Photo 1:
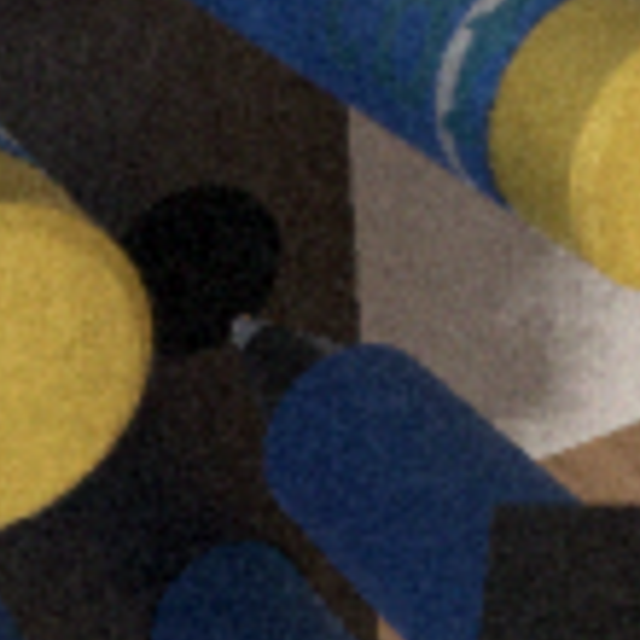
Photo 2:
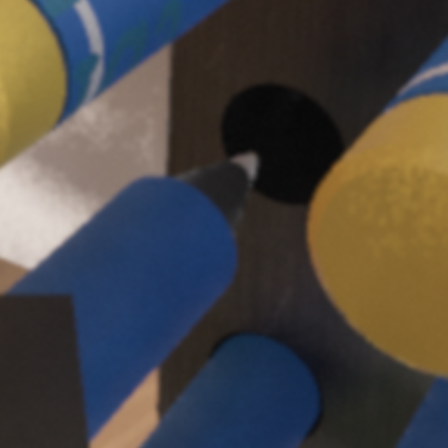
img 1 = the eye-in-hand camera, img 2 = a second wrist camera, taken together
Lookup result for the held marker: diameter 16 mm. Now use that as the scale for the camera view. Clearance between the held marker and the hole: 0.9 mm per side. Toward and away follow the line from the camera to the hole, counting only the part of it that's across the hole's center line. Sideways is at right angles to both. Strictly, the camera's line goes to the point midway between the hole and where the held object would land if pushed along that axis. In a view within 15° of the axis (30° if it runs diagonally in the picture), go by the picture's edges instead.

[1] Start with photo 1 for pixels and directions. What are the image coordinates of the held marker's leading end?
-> (241, 325)
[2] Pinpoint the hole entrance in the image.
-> (197, 270)
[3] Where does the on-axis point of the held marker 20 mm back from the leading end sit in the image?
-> (339, 421)
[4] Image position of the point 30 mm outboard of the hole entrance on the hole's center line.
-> (339, 407)
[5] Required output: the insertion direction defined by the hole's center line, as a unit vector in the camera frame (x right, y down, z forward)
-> [-0.55, -0.24, 0.80]
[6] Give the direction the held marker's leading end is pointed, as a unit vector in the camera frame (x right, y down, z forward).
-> [-0.55, -0.24, 0.80]
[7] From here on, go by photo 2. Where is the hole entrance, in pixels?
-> (281, 144)
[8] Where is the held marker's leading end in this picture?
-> (251, 159)
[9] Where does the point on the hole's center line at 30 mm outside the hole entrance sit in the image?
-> (179, 248)
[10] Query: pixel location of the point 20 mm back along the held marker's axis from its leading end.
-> (181, 230)
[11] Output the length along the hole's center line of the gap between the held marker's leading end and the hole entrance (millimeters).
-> 9.1
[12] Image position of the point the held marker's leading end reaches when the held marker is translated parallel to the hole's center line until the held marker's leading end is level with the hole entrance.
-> (279, 131)
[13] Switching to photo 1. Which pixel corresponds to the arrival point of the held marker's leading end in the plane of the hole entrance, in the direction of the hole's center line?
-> (202, 287)
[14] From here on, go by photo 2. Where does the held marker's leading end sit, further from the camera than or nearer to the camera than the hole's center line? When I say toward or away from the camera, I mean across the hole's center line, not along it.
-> nearer
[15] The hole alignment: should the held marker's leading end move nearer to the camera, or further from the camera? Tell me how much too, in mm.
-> 1.4 mm further
